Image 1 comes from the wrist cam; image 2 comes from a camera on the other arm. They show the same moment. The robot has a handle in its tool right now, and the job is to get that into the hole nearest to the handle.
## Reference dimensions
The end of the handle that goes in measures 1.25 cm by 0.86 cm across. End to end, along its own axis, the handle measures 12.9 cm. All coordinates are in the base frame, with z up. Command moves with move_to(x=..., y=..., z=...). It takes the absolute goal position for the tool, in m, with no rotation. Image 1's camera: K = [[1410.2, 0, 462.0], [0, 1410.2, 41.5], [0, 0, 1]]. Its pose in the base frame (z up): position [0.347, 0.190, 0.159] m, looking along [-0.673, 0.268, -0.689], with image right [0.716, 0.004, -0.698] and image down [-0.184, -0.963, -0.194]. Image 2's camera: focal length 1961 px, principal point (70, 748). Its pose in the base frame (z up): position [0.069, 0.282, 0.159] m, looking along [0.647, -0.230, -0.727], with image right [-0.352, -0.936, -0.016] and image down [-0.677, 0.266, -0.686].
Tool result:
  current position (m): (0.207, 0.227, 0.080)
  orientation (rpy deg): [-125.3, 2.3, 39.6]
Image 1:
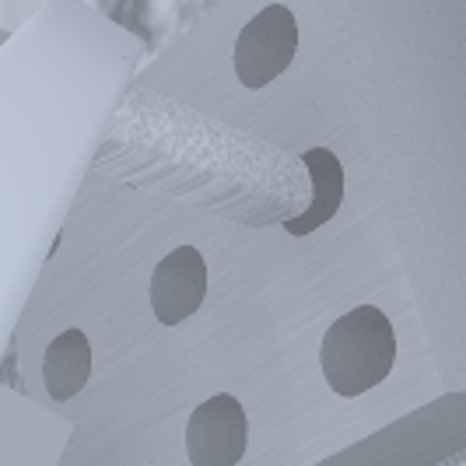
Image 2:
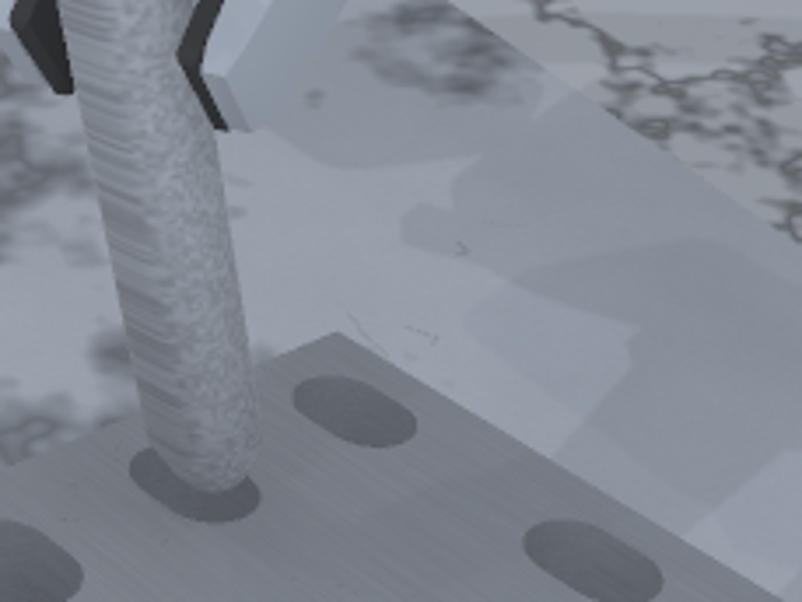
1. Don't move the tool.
move_to(x=0.207, y=0.227, z=0.080)
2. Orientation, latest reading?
[-125.3, 2.3, 39.6]
